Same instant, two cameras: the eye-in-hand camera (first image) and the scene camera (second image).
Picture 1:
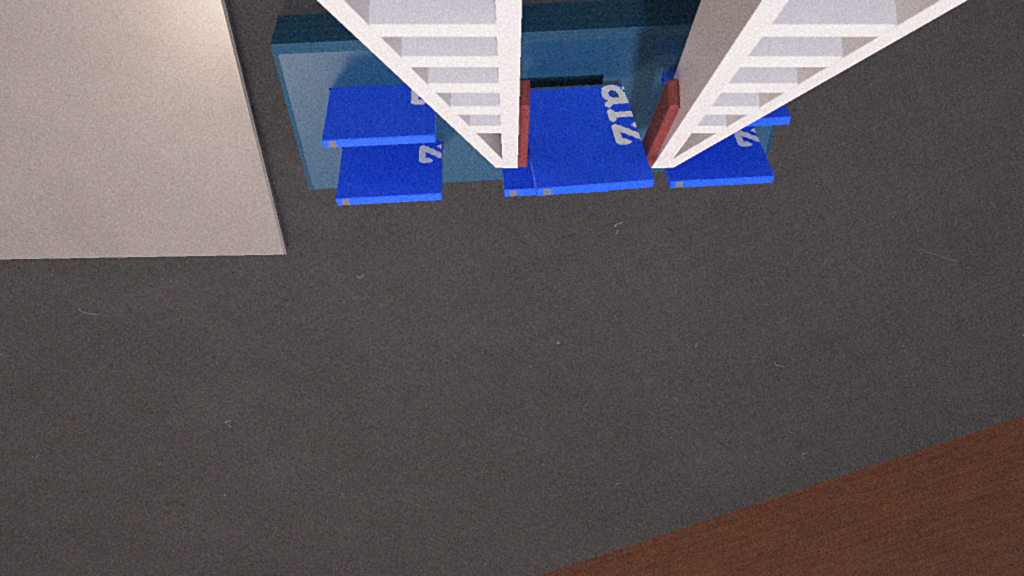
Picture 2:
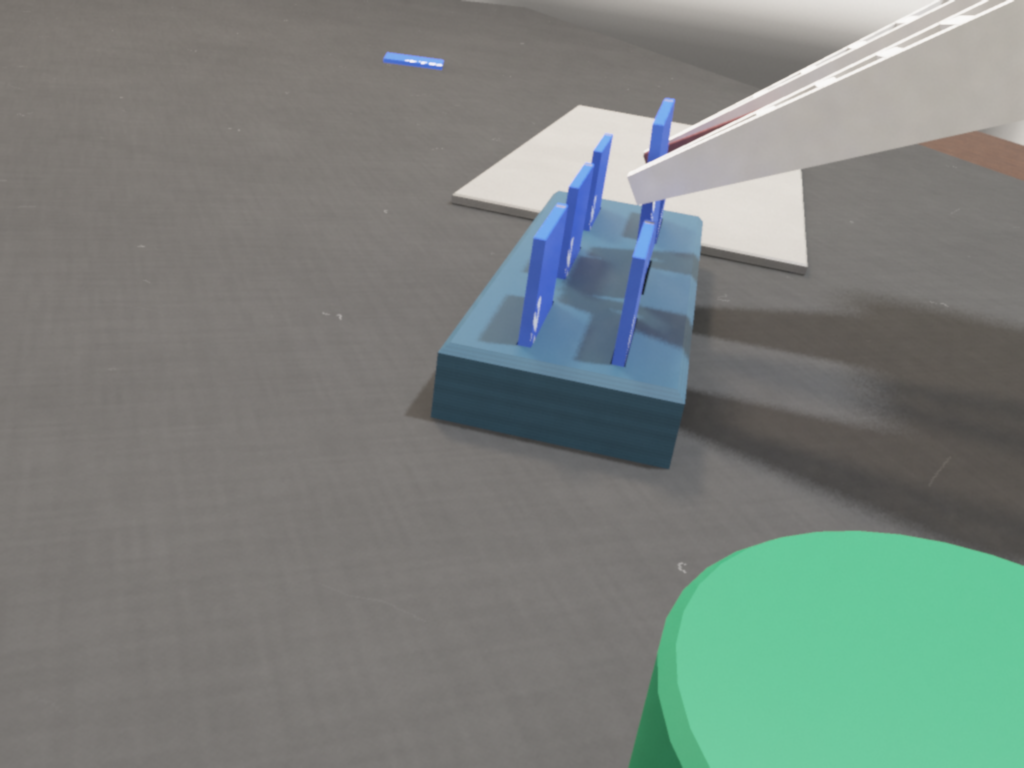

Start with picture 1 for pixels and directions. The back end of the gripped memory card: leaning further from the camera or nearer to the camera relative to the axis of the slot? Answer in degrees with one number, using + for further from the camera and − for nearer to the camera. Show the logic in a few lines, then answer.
Leading end at [570, 91]
30 mm back along its center line: [593, 181]
If it were straight, that would be at [585, 175]
The difference has a component of 7.5 px further from the camera
At about 3.76 px/mm, that's 7.5 / 3.76 = 2.0 mm
Its back end leans asin(2.0 / 30) = 4° that way, so its leading end points nearer to the camera
Final answer: 4
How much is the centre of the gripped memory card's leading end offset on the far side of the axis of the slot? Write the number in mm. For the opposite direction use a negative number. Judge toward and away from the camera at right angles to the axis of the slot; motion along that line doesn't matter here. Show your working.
Picture 1: leading end at [570, 91], slot at [550, 82]
Picture 2: leading end at [643, 264], slot at [642, 275]
Let g be the gap along the axis, d the offset away from picture 1's camera, and s the offset to the right in picture 1
s ≈ 4.1 mm
In picture 1 it looks 2.7 mm out along the axis: 0.55 g + 0.83 d - 0.02 s = 2.7
In picture 2 it looks 2.3 mm out along the axis: 0.95 g - 0.04 d - 0.3 s = 2.3
Solving: g = 3.8 mm, d = 0.9 mm
Final answer: 0.9
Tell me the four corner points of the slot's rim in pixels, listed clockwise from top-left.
[496, 79], [603, 74], [602, 84], [497, 89]
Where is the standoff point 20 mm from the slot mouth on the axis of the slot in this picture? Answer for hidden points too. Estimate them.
[558, 134]
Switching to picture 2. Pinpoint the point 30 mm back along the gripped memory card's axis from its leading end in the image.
[662, 120]
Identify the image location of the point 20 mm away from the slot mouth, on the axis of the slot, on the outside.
[660, 184]
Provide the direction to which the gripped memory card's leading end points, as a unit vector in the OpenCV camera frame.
[-0.06, 0.88, 0.47]
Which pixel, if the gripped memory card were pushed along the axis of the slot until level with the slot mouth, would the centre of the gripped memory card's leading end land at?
[639, 281]
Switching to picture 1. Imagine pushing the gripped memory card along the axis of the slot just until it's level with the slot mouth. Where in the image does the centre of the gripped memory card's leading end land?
[568, 81]
